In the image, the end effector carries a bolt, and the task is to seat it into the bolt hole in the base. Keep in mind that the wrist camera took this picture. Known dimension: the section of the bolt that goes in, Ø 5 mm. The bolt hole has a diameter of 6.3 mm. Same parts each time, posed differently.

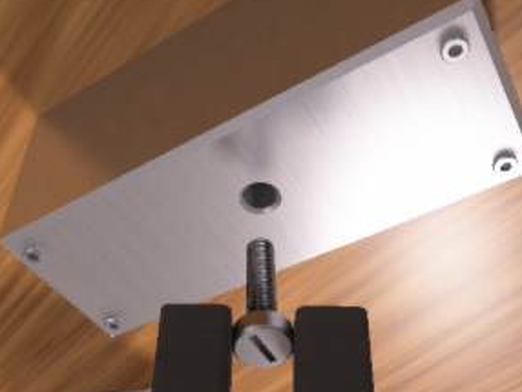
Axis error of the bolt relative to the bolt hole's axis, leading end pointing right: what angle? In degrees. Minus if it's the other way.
-1
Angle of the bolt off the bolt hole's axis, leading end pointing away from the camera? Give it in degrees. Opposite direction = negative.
7
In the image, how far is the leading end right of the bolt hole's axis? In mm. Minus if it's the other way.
0.1
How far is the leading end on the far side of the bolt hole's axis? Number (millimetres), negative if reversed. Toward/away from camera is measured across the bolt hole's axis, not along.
1.9
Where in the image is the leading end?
[260, 248]

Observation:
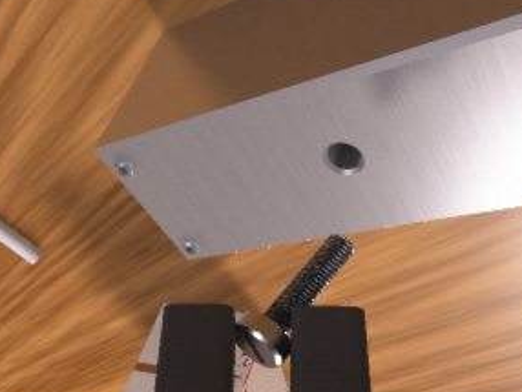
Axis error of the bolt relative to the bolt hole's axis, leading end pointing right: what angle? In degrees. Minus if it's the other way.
19
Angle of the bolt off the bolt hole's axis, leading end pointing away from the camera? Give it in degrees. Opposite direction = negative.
-5
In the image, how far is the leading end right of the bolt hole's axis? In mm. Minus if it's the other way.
4.3
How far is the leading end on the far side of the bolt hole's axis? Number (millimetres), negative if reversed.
-0.7
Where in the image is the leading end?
[342, 244]

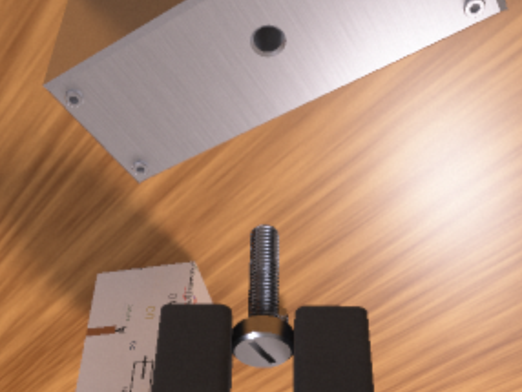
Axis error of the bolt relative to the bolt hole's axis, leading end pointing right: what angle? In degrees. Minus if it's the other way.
0
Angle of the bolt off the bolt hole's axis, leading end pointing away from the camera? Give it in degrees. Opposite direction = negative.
0
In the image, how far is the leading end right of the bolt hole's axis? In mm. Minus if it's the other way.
0.0
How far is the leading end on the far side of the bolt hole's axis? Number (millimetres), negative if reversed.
0.0
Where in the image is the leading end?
[264, 233]

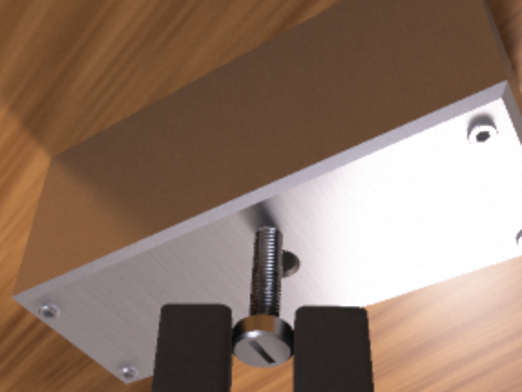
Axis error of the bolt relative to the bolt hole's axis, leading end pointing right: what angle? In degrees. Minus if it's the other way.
2
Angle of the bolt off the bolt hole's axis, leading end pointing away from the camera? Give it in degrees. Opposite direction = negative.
0
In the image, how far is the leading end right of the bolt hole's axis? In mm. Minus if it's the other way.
-1.7
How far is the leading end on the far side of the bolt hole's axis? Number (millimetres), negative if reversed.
-7.6
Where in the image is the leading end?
[268, 235]

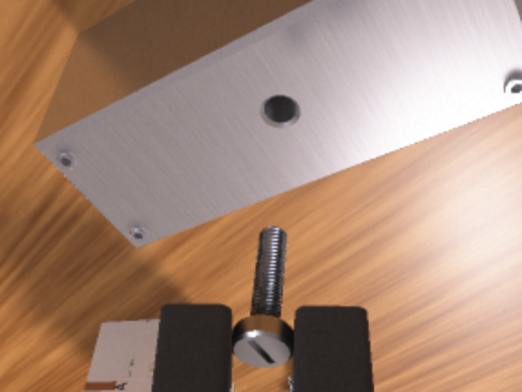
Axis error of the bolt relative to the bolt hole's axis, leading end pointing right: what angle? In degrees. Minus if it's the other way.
0
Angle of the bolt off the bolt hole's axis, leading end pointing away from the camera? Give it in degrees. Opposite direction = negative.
0
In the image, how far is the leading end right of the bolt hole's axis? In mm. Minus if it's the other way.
1.1
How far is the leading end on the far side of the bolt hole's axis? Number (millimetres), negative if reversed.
3.1
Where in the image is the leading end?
[273, 235]

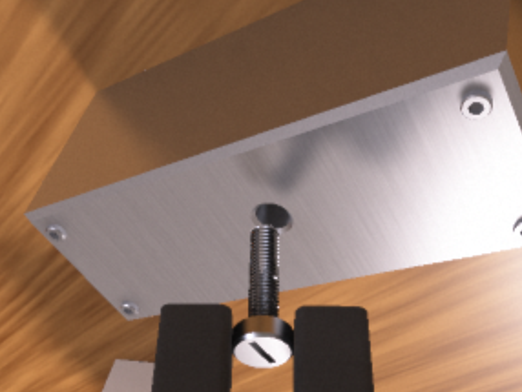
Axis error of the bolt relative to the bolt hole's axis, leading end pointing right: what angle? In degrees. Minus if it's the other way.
-12
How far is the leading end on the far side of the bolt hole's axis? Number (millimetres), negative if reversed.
-2.8
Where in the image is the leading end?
[264, 233]

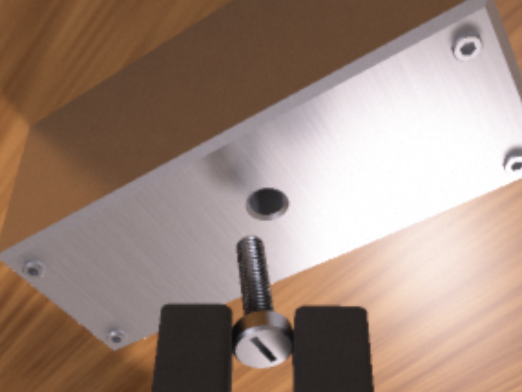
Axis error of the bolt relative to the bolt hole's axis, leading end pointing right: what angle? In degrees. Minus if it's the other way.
-4
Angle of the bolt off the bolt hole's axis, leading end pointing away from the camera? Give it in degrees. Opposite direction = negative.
4
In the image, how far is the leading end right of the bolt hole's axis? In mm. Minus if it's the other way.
-3.4
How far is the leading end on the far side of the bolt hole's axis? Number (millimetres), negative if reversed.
2.5
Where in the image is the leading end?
[250, 245]

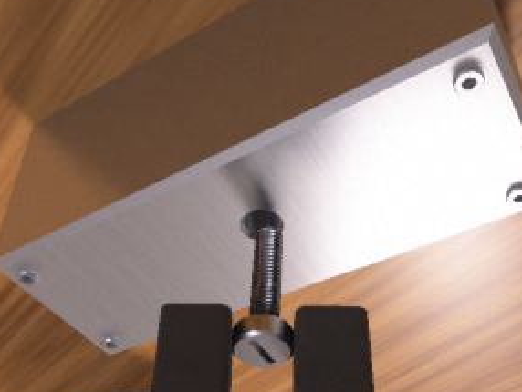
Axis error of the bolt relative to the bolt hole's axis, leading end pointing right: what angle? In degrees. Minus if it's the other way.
2
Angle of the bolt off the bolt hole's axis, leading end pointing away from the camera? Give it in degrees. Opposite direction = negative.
1
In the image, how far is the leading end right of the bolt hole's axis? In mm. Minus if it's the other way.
1.3
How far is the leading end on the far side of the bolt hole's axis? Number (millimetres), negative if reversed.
-0.3
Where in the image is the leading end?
[269, 236]
